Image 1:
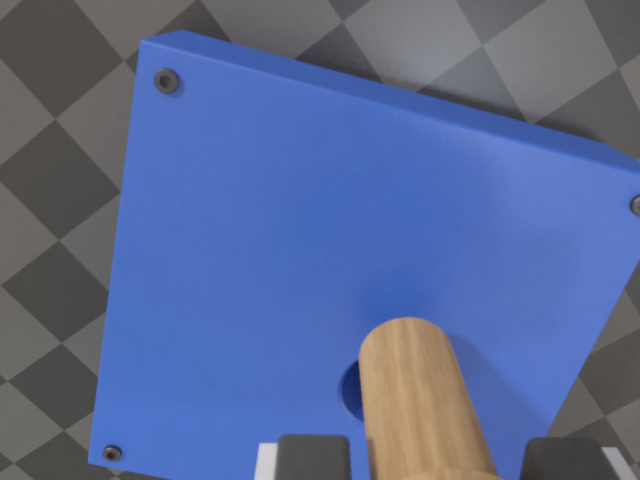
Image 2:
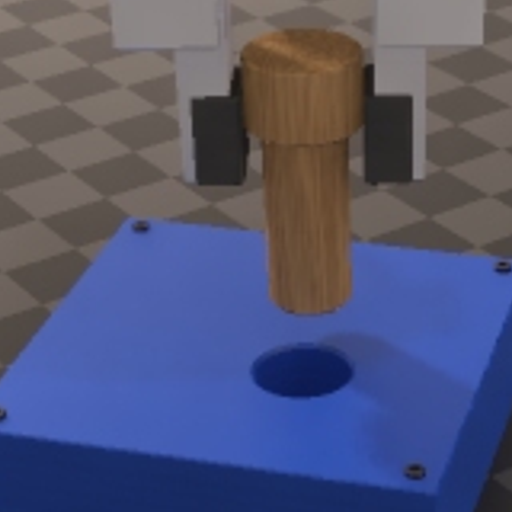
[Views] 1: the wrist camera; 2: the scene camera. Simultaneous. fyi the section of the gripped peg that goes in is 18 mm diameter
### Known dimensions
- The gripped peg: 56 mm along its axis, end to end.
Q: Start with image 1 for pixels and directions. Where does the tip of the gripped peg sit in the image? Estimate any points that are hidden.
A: (405, 354)

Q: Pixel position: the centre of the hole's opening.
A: (389, 392)

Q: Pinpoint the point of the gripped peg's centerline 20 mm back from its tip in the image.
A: (421, 426)

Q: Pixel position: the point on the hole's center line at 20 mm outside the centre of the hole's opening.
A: (400, 461)

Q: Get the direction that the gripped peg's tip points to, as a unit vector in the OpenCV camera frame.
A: [0.01, -0.40, 0.92]

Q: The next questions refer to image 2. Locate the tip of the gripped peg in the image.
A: (310, 297)

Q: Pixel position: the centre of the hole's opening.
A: (303, 369)

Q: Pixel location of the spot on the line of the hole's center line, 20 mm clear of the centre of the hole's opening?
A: (299, 286)

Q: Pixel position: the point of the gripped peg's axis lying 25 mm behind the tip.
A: (306, 192)

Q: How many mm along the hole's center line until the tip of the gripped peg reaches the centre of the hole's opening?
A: 8.5 mm

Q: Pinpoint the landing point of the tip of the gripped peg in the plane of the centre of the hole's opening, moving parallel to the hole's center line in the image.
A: (311, 332)

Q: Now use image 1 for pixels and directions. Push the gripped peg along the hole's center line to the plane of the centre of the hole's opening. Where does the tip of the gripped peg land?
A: (399, 330)

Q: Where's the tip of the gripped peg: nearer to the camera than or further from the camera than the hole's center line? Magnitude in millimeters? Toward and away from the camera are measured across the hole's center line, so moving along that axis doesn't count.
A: Nearer, 15.3 mm

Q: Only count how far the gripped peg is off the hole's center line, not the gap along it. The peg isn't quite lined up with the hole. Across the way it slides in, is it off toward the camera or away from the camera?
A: toward

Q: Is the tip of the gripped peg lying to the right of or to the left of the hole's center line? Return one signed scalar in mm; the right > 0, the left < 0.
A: 4.7

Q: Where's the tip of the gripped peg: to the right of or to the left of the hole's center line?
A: Right

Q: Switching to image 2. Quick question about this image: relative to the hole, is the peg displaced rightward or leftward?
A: It's displaced rightward.

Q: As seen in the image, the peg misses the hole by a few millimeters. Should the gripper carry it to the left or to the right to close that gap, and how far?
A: To the left, 2.2 mm
